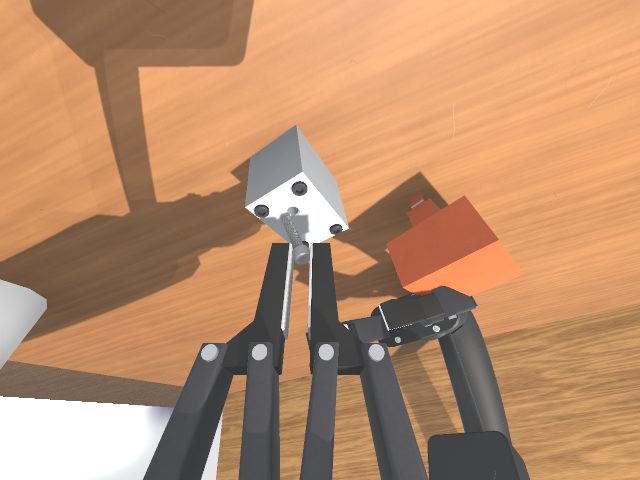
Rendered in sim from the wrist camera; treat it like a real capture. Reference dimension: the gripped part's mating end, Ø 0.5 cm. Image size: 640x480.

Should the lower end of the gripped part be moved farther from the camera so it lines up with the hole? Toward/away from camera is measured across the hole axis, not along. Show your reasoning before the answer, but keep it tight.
Tip at (285, 217), hole at (292, 211)
Gap along the axis ≈ 1.4 mm
Pushed straight in, it lands at (285, 215)
Its miss has a component of 3.5 px farther from the camera
Scale that way ≈ 1.48 px/mm
Offset = 3.5 / 1.48 = 2.4 mm
So: No
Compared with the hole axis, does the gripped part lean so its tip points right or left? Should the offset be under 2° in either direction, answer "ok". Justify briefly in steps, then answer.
Tip at (285, 217)
20 mm back along its center line: (298, 247)
If it were straight, that would be at (287, 249)
The difference has a component of 11.2 px right
At about 2.29 px/mm, that's 11.2 / 2.29 = 4.9 mm
Its tail end leans asin(4.9 / 20) = 14° that way, so its tip points left
So: Left
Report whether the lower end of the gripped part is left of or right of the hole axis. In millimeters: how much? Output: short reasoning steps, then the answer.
Tip at (285, 217), hole at (292, 211)
Gap along the axis ≈ 1.4 mm
Pushed straight in, it lands at (285, 215)
Its miss has a component of 7.3 px left
Scale that way ≈ 2.05 px/mm
Offset = 7.3 / 2.05 = 3.6 mm
So: 3.6 mm left
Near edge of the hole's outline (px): (292, 207)
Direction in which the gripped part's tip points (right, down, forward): [-0.36, -0.71, 0.61]
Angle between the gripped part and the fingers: 21°
